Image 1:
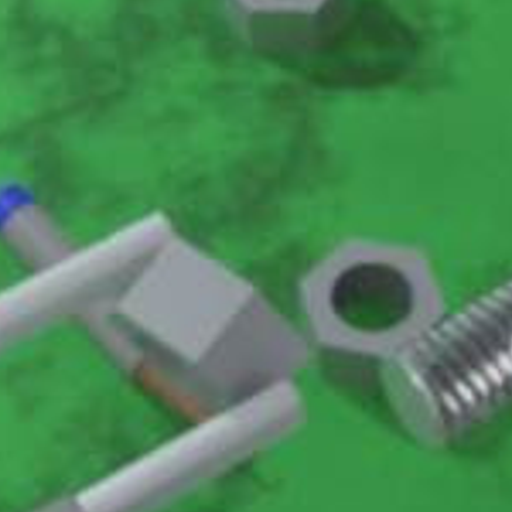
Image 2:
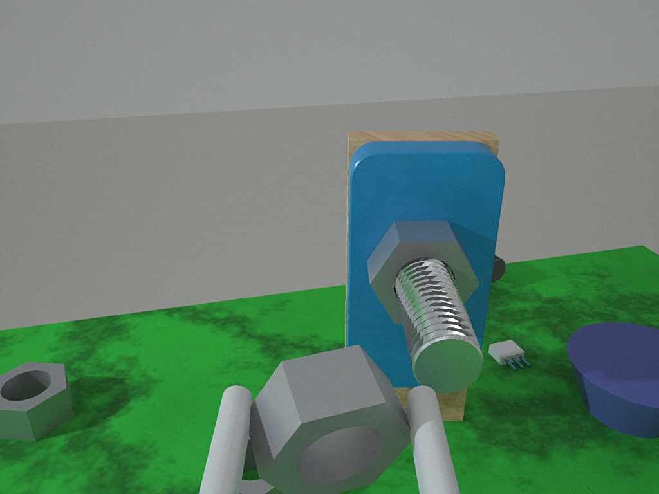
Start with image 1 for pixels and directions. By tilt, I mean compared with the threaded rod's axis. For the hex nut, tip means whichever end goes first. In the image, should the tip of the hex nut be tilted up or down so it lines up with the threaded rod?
down

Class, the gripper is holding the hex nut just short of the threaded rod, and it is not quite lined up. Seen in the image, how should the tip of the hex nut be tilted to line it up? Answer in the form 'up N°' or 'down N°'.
down 22°

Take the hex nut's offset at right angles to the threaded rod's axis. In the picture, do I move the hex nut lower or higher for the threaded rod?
Move it lower in the picture.

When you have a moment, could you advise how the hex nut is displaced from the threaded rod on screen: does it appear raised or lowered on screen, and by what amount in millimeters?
Raised, 38.4 mm

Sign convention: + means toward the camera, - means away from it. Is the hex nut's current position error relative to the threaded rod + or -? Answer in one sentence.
The error is -.
